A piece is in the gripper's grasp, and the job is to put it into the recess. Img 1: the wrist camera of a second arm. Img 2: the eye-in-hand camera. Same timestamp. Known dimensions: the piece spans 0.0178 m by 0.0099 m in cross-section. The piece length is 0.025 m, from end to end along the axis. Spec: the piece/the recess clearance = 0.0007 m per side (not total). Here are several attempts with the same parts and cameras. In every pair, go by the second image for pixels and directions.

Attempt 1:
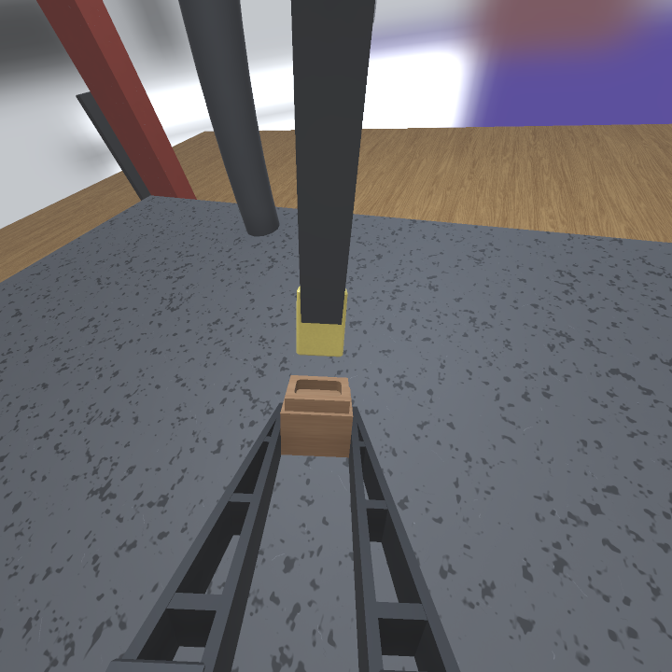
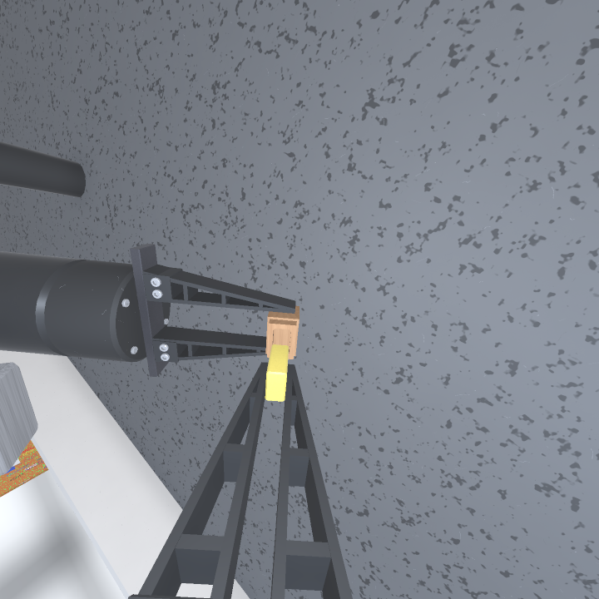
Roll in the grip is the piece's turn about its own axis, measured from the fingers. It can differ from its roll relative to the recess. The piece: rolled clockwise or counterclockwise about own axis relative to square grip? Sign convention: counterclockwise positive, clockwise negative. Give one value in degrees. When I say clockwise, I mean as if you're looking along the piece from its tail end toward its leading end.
0
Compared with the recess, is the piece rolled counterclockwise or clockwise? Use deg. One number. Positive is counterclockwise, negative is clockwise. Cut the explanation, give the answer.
0
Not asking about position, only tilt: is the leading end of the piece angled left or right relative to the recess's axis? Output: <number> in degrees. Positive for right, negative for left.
0
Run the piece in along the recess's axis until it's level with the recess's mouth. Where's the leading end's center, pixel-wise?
[281, 341]
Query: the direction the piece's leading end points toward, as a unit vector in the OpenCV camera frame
[0.01, -0.38, 0.93]

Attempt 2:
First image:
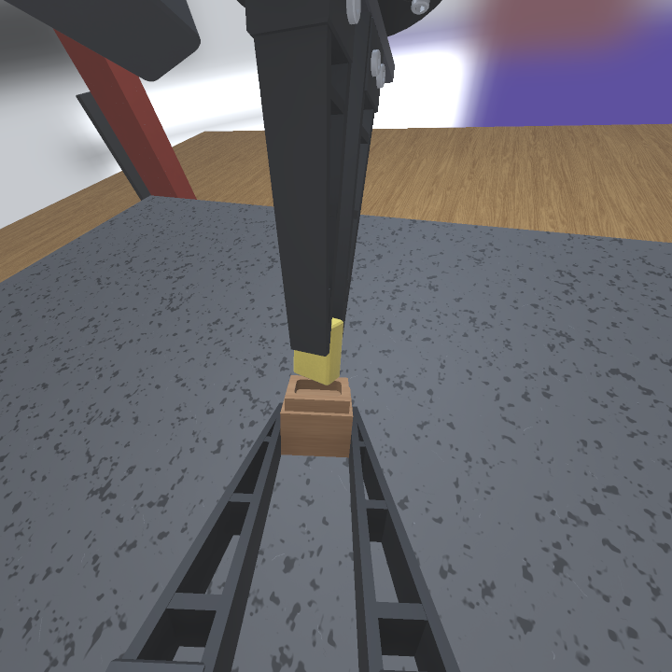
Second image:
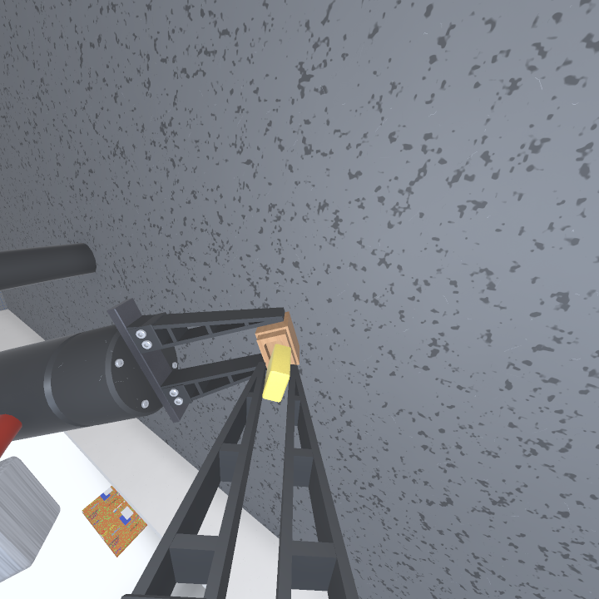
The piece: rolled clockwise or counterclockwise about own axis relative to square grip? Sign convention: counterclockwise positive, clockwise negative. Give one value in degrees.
-12
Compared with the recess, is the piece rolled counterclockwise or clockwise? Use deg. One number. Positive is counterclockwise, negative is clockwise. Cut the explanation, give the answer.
-32
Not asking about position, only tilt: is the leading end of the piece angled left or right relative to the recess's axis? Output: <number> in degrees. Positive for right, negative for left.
0
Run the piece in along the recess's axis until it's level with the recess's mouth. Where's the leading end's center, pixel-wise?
[279, 352]
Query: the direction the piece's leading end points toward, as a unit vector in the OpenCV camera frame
[0.01, -0.38, 0.93]

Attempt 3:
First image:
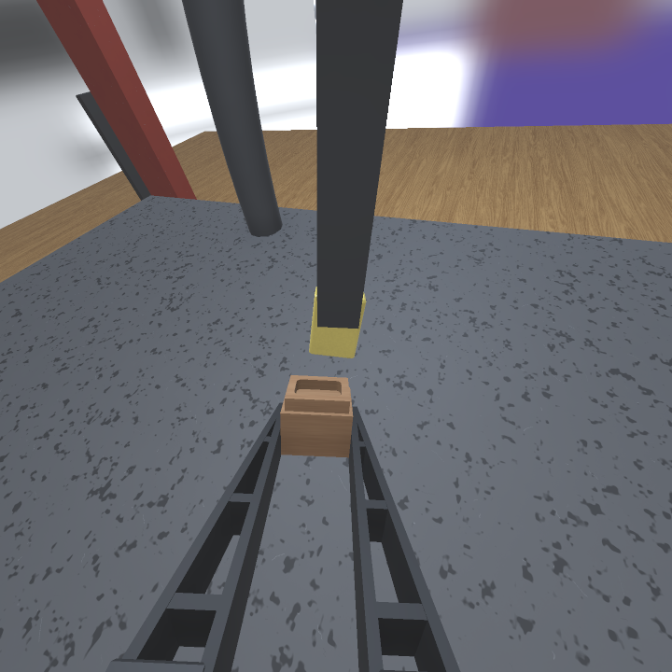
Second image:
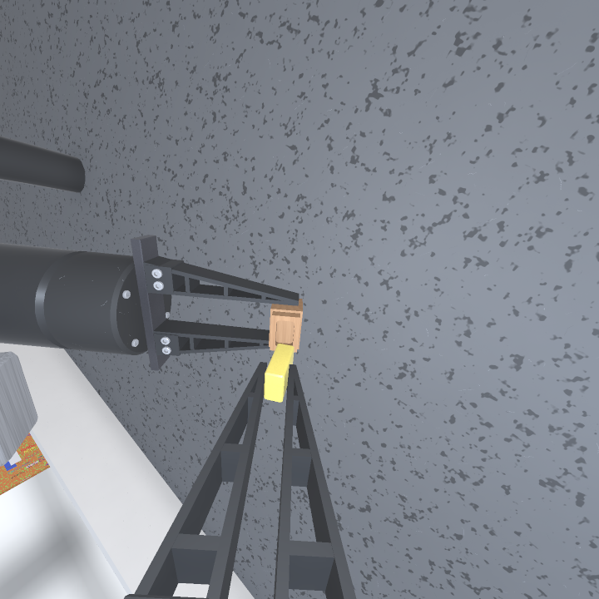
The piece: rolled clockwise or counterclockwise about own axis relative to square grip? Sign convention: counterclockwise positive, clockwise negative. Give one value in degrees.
0
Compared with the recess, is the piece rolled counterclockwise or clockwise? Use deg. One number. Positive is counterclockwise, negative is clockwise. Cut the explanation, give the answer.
0
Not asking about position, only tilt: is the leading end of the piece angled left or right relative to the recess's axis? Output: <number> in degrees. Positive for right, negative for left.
10
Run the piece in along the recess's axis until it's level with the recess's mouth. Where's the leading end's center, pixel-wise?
[286, 340]
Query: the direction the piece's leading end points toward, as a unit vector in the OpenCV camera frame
[0.19, -0.43, 0.88]

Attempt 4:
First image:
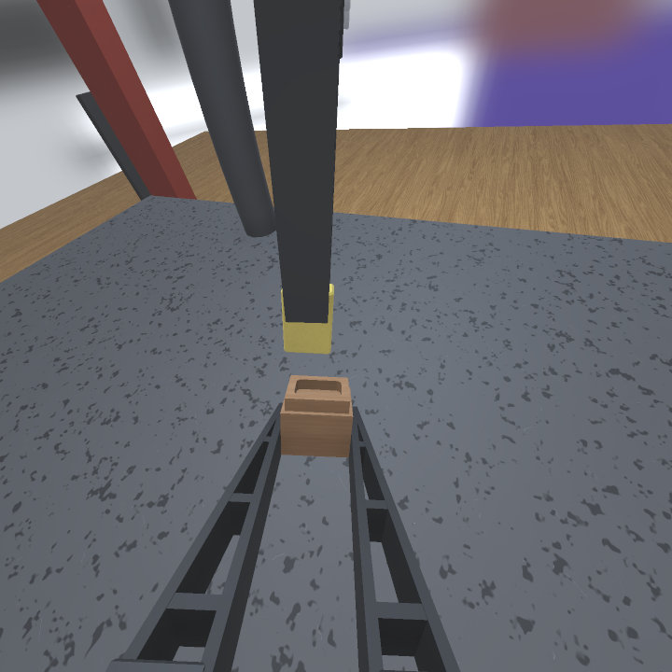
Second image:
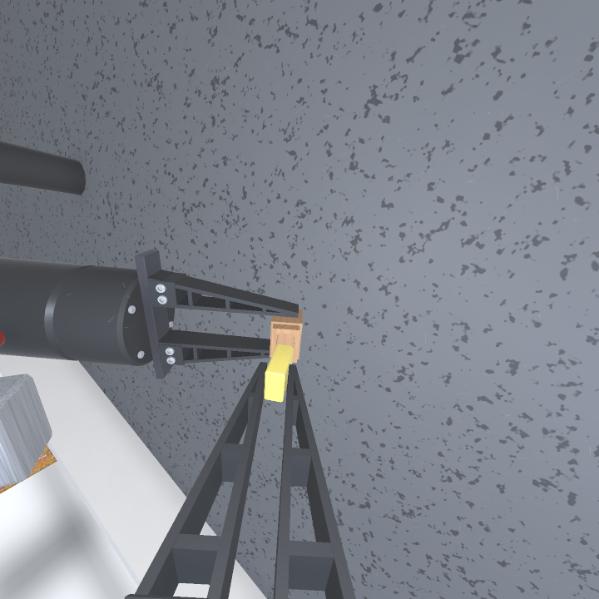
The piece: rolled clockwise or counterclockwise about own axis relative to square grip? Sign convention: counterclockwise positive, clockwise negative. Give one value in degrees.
0
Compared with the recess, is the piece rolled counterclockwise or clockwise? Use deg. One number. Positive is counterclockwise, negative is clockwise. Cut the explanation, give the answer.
0
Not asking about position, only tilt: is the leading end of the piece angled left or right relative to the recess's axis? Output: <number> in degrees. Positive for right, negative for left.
8
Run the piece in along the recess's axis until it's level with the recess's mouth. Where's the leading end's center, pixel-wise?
[285, 340]
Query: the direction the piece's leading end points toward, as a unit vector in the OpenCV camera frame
[0.16, -0.38, 0.91]
